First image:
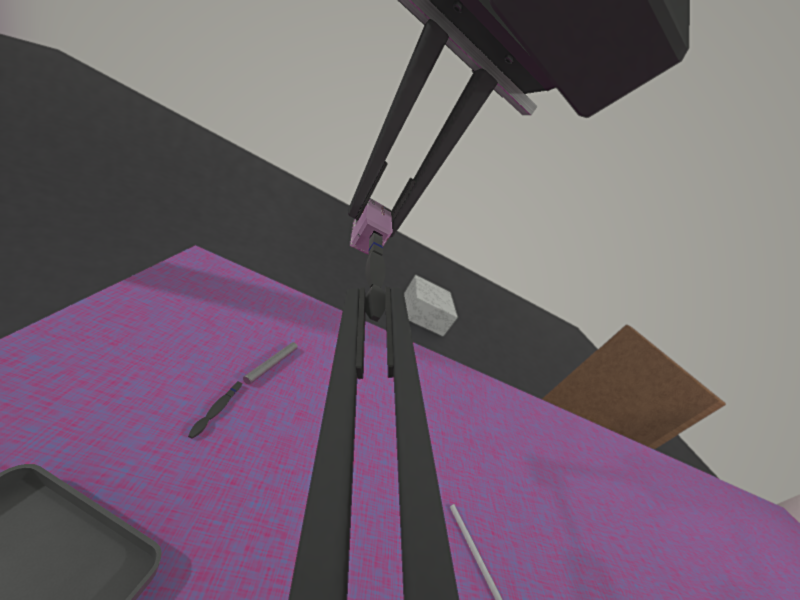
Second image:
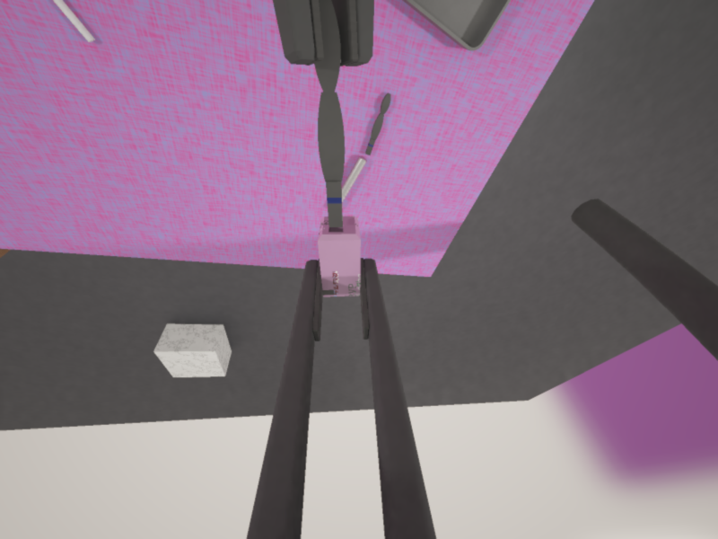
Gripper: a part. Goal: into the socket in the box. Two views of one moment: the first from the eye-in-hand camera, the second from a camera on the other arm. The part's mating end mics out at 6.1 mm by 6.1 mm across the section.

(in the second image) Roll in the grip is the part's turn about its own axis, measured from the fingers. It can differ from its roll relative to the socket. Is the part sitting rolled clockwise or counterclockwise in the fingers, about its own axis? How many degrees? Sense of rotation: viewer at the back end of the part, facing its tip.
clockwise, 31 degrees
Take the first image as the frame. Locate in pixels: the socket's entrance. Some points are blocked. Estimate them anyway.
[375, 236]
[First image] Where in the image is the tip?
[375, 238]
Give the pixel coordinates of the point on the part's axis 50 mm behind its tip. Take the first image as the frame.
[375, 290]
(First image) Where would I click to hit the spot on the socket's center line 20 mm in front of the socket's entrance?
[375, 254]
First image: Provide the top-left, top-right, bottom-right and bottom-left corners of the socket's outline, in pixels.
[373, 230], [382, 235], [377, 242], [368, 238]
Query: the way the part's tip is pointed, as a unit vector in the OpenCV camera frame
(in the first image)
[-0.06, -0.67, 0.74]
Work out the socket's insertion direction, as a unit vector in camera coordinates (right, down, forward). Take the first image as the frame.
[-0.06, -0.67, 0.74]
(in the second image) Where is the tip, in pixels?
[336, 224]
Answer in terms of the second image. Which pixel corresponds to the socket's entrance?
[336, 228]
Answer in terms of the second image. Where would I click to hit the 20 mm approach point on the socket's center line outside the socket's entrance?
[333, 183]
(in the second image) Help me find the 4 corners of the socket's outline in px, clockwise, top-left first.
[329, 225], [343, 225], [343, 231], [329, 232]
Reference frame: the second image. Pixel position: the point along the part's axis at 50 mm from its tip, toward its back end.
[328, 85]
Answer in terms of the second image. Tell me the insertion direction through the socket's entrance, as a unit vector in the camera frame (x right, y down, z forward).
[-0.01, 0.81, 0.59]
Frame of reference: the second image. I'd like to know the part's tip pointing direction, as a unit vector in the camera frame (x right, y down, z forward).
[-0.01, 0.80, 0.60]
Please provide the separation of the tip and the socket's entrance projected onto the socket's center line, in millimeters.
2 mm
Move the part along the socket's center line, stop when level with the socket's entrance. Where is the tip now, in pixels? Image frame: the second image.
[336, 228]
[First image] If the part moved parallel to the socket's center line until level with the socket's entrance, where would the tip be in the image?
[375, 236]
